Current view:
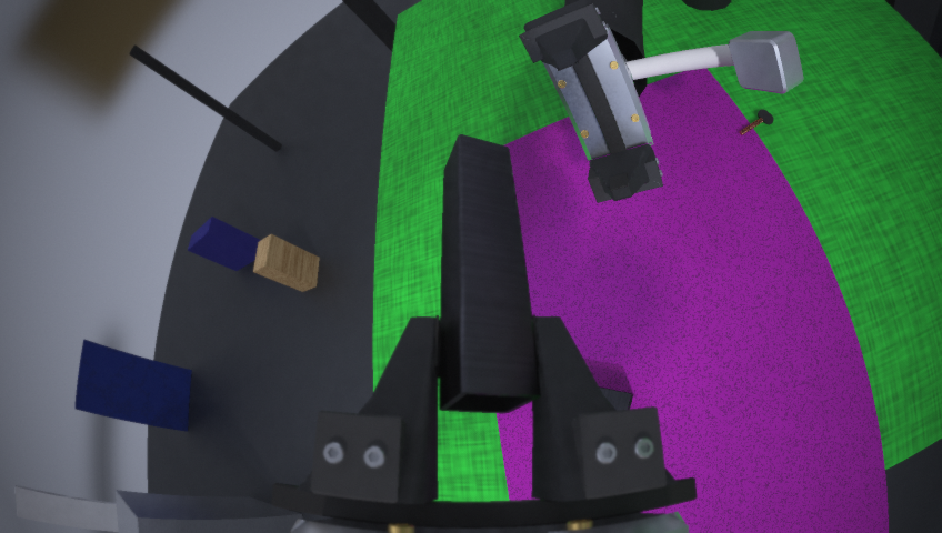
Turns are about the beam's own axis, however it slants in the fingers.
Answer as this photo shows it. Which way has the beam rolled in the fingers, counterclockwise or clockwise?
clockwise
